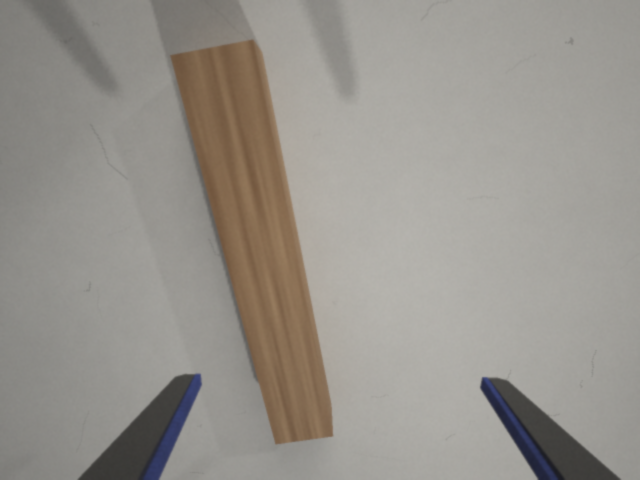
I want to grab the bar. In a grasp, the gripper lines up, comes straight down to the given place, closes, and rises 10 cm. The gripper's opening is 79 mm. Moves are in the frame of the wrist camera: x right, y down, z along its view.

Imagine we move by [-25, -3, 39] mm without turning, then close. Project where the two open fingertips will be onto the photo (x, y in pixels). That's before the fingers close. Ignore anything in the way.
[173, 331] and [371, 334]

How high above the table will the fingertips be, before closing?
24 mm

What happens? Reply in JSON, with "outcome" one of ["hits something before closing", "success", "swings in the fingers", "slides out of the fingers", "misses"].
{"outcome": "misses"}
